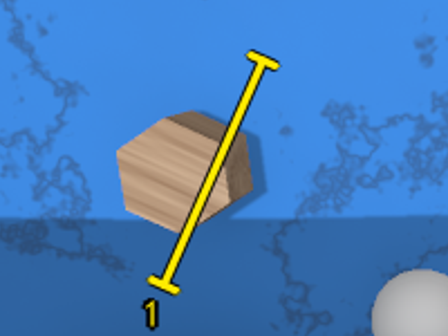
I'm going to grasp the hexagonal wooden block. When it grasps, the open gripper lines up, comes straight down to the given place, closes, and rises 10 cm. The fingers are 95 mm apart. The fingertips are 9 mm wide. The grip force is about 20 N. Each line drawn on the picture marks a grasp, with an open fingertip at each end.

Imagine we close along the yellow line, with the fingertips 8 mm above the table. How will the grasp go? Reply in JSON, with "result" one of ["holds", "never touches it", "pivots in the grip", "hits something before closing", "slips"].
{"result": "holds"}
